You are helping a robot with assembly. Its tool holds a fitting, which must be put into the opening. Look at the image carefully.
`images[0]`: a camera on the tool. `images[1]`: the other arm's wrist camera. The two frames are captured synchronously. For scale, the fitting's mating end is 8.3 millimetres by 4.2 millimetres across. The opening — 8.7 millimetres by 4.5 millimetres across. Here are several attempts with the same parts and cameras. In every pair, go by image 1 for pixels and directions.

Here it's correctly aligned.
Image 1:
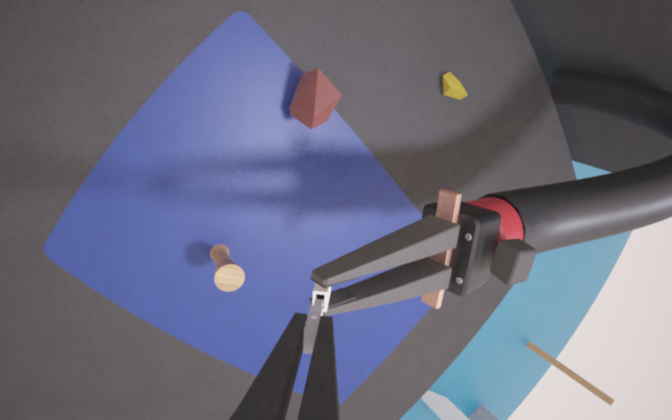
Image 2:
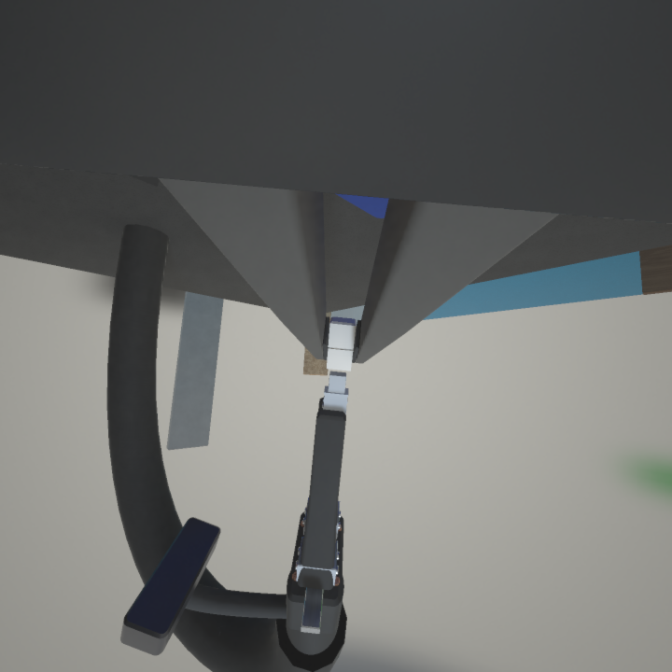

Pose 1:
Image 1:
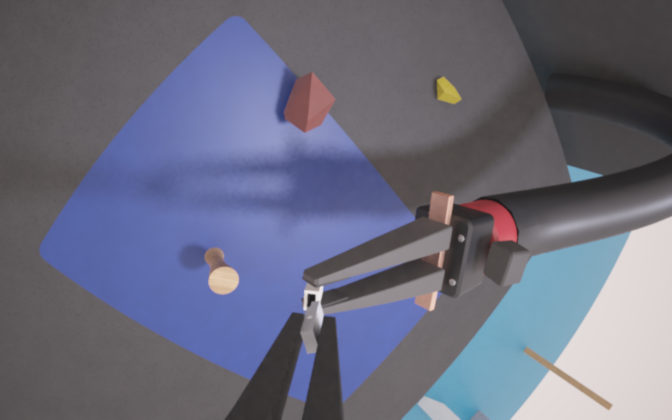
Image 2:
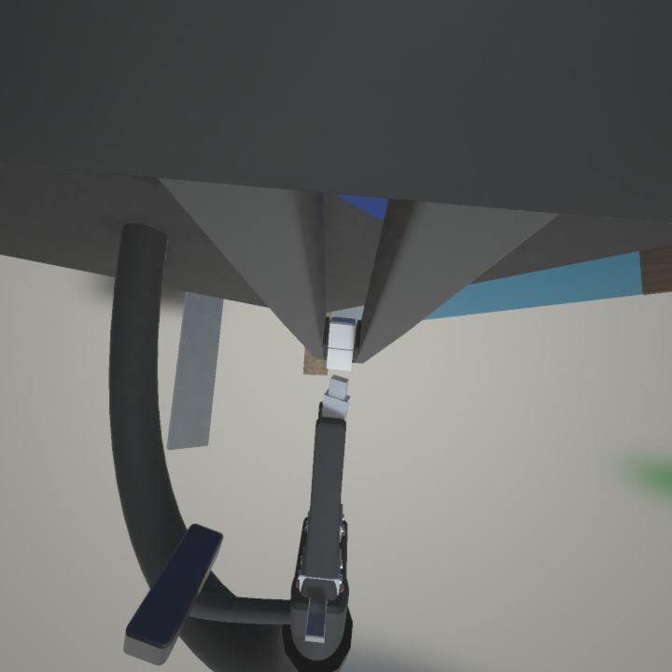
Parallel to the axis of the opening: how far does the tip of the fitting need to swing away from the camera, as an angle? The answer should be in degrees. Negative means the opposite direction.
-2

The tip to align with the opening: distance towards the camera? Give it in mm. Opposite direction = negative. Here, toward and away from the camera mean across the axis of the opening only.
0.3

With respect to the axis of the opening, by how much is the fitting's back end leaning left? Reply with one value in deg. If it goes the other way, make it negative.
0

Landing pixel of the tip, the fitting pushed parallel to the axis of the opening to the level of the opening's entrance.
[318, 303]

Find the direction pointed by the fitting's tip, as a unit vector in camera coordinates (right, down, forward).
[0.05, -0.21, 0.98]
